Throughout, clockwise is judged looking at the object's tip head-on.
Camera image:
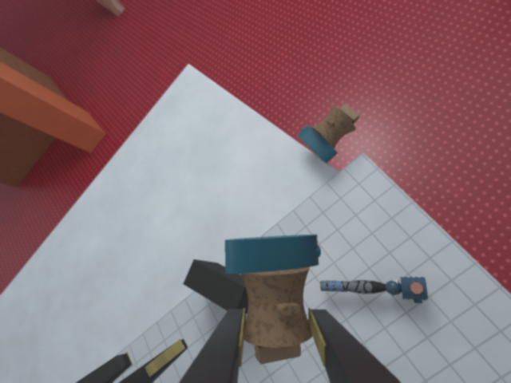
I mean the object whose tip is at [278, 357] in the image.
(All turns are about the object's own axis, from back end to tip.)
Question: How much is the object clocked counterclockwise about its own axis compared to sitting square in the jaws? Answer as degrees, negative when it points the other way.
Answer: -19
